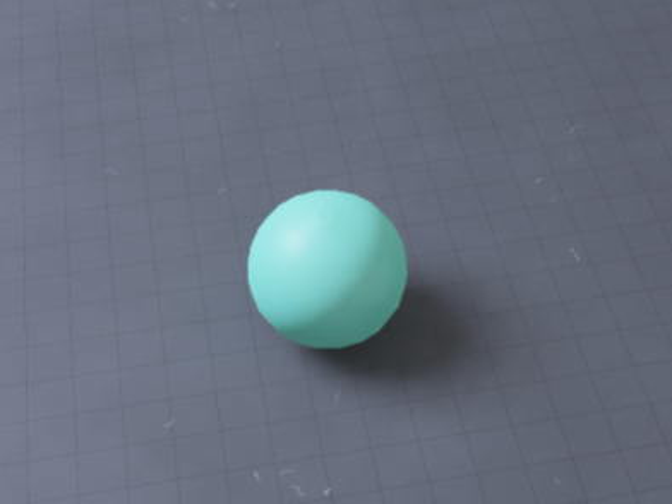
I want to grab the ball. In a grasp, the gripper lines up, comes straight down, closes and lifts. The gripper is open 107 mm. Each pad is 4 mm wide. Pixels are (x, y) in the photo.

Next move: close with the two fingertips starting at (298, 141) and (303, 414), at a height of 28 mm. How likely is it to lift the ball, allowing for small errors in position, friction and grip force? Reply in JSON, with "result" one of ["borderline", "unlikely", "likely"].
{"result": "likely"}
